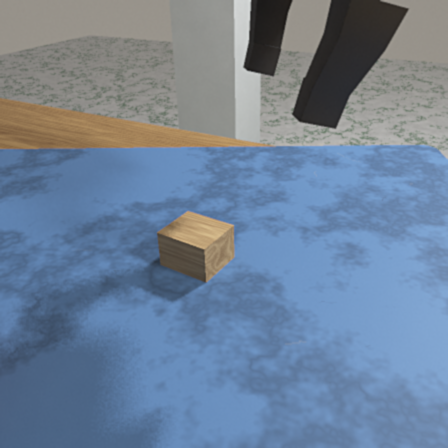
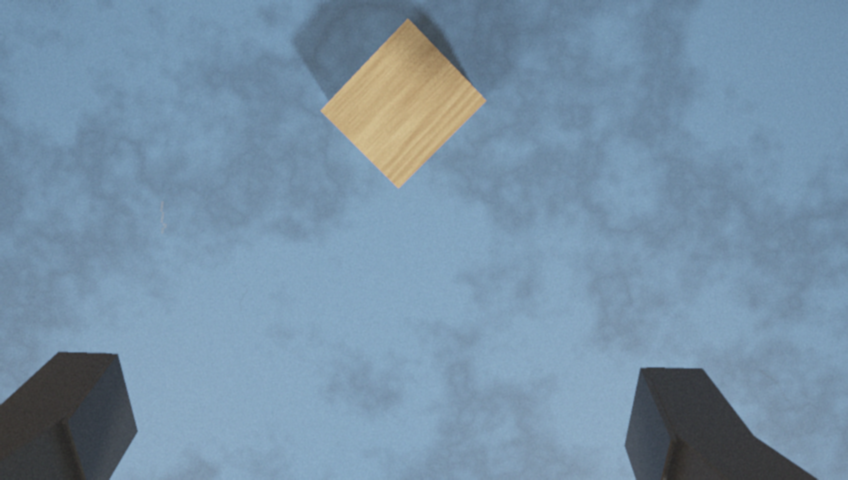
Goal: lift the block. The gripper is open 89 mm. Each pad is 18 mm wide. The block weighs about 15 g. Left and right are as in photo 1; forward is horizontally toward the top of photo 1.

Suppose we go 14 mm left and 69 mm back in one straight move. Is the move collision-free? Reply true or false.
true
